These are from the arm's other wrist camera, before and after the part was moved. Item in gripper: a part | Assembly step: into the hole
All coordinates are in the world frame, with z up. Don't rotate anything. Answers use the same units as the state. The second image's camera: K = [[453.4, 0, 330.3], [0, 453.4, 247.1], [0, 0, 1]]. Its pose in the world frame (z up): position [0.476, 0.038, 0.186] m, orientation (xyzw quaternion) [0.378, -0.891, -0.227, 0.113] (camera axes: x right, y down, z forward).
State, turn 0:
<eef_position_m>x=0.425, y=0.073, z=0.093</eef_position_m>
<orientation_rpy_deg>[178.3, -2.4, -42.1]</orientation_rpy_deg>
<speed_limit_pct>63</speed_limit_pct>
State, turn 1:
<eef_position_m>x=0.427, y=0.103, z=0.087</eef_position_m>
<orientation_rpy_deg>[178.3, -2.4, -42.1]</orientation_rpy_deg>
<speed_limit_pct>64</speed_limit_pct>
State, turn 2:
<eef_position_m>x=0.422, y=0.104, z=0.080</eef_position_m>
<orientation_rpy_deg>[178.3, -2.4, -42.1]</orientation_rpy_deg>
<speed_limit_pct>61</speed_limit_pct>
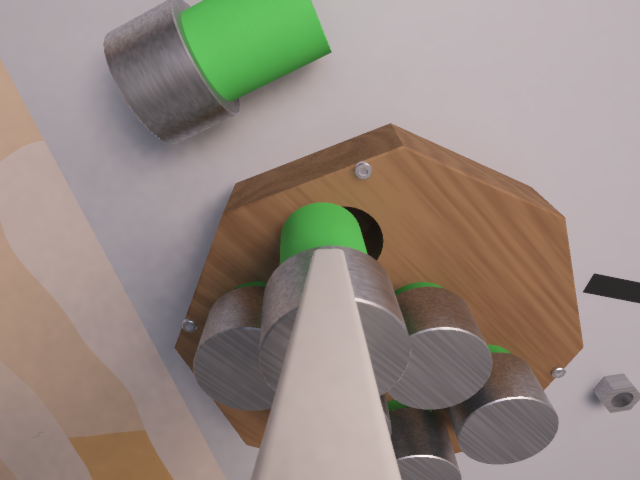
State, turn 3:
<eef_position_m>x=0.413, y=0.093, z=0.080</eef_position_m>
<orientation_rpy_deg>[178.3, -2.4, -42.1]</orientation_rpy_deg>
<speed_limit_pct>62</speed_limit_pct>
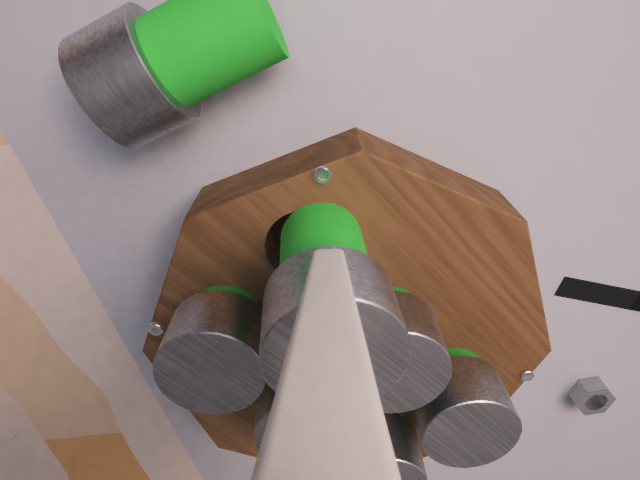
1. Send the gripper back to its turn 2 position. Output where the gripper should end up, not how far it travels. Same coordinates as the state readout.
x=0.422, y=0.104, z=0.080

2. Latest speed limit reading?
62%
